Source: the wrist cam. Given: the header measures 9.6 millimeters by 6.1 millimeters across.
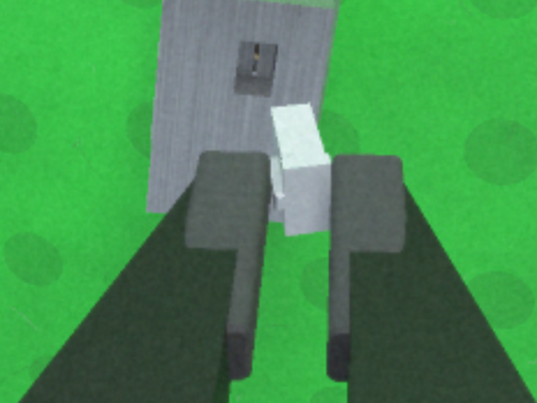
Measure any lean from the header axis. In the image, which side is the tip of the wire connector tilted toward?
Left

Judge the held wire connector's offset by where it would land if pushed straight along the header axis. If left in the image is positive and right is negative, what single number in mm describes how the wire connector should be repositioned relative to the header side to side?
+5.3 mm

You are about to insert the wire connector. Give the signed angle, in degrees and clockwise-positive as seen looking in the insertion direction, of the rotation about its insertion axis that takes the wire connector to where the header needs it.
+9°

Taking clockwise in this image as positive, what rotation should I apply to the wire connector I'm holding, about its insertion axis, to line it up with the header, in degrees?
+9°

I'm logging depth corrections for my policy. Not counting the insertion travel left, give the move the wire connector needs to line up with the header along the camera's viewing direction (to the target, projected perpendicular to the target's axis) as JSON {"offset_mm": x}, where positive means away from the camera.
{"offset_mm": -0.9}

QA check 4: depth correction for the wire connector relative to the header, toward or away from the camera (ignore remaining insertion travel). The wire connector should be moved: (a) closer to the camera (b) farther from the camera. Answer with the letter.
a

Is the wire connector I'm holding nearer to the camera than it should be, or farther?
It's farther than it should be.
